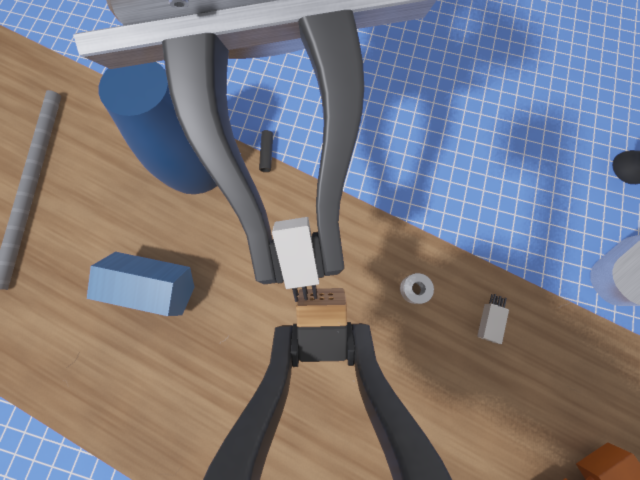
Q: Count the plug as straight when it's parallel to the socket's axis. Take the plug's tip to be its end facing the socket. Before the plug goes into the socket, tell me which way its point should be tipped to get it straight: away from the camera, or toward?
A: Toward
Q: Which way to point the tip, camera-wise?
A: Toward the camera.
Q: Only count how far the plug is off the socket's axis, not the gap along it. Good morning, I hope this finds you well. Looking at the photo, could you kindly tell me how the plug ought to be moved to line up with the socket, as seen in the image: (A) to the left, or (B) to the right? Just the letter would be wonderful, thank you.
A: B
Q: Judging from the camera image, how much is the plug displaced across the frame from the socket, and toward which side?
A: 5.6 mm toward the left
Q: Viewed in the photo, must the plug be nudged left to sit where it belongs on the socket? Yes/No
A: No
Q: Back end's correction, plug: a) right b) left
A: a
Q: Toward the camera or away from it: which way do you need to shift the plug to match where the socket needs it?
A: Away
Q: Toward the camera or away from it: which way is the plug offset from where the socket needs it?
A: Toward
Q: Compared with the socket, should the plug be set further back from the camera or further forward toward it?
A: Further back
